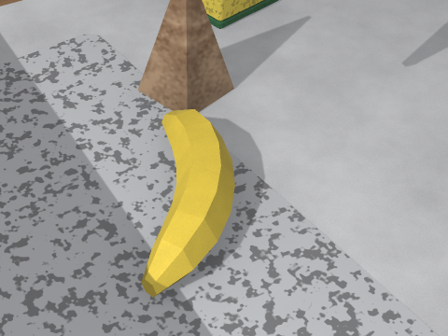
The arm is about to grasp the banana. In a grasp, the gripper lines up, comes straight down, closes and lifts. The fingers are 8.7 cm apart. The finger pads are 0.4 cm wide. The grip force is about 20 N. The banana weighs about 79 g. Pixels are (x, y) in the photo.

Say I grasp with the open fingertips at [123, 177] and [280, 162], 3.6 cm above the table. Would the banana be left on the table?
Yes.
